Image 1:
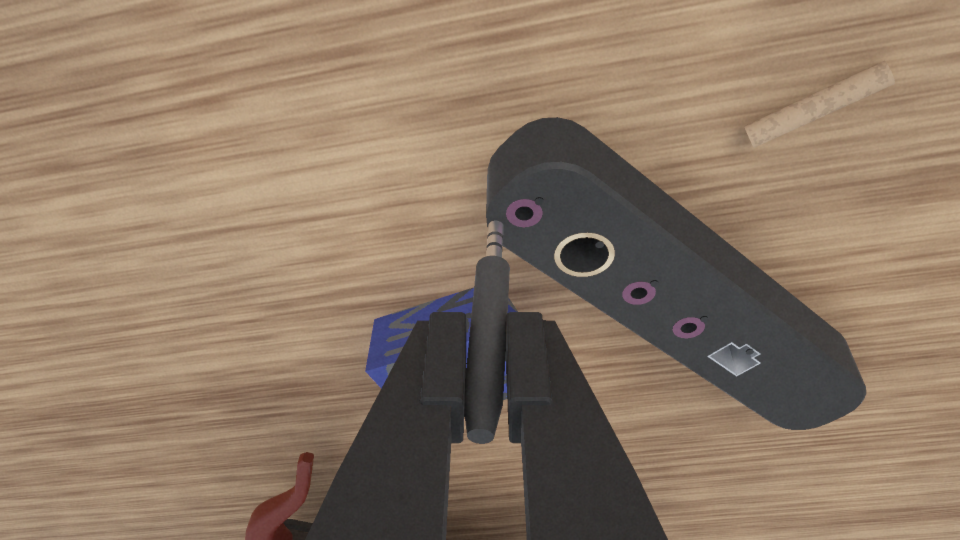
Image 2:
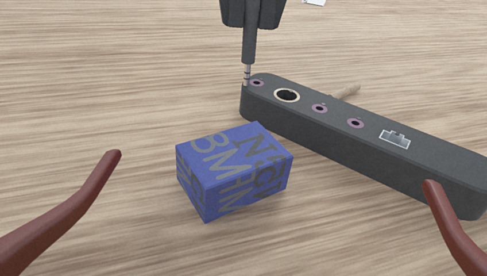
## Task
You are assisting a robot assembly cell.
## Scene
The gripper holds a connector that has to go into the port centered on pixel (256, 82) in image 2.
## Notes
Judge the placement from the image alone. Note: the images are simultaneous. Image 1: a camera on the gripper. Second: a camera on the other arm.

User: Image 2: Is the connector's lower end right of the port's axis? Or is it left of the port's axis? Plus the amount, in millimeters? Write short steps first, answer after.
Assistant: Leading end at (246, 85), port at (256, 82)
Gap along the axis ≈ 0.2 mm
Pushed straight in, it lands at (246, 85)
Its miss has a component of 9.9 px left
Scale that way ≈ 1.81 px/mm
Offset = 9.9 / 1.81 = 5.5 mm
So: Left, 5.5 mm
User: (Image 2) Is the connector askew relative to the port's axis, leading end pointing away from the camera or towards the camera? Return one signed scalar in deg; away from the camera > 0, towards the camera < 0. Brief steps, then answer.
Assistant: Leading end at (246, 85)
30 mm back along its center line: (250, 31)
If it were straight, that would be at (252, 31)
The difference has a component of 0.2 px towards the camera
At about 0.75 px/mm, that's 0.2 / 0.75 = 0.3 mm
Its back end leans asin(0.3 / 30) = 1° that way, so its leading end points away from the camera
So: 1
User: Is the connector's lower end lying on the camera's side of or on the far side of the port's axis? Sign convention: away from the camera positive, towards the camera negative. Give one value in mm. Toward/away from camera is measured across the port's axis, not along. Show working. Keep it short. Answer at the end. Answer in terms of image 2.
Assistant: Image 2: leading end at (246, 85), port at (256, 82)
Image 1: leading end at (496, 225), port at (524, 213)
Let g be the gap along the axis, d the offset away from image 2's camera, and s the offset to the right in image 2
s ≈ -5.5 mm
In image 2 it looks -2.0 mm out along the axis: 0.88 g + 0.48 d + 0.01 s = -2.0
In image 1 it looks 2.4 mm out along the axis: 0.64 g - 0.75 d + 0.19 s = 2.4
Solving: g = 0.2 mm, d = -4.4 mm
So: -4.4
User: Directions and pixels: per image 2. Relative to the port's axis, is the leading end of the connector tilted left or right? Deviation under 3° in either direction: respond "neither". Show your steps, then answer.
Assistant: Leading end at (246, 85)
30 mm back along its center line: (250, 31)
If it were straight, that would be at (252, 31)
The difference has a component of 2.2 px left
At about 2.04 px/mm, that's 2.2 / 2.04 = 1.1 mm
Its back end leans asin(1.1 / 30) = 2° that way, so its leading end points right
So: neither
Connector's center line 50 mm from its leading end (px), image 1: (482, 408)
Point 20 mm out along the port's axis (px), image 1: (525, 276)
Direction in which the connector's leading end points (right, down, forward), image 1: [0.07, -0.70, 0.71]
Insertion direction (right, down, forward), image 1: [0.03, -0.70, 0.71]
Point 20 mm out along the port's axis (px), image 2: (261, 48)
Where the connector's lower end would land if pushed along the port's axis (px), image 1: (496, 224)
